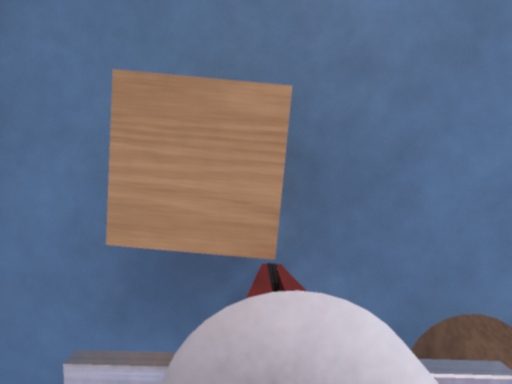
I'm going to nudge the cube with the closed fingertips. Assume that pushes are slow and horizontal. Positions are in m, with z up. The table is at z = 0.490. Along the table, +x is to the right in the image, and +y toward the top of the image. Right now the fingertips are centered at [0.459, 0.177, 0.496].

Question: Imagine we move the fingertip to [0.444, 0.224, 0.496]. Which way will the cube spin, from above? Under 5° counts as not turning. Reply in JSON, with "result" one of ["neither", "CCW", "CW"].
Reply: {"result": "CCW"}

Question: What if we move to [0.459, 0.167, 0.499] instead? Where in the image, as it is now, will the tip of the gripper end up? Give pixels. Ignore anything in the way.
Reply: [271, 292]
